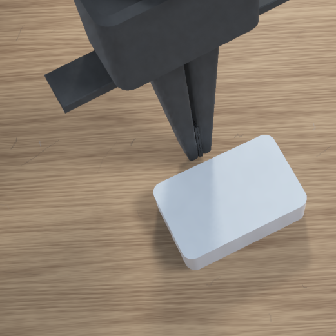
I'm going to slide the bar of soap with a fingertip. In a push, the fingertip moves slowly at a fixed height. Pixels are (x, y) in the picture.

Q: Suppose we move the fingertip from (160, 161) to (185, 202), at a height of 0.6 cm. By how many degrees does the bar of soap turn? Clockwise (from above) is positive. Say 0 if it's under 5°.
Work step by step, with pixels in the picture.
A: In the picture, it goes mostly down.
The center of mass is at (230, 201).
The push's line passes left of the center of mass.
Pushing down, left of the center of mass, turns it counterclockwise.
Answer: -18
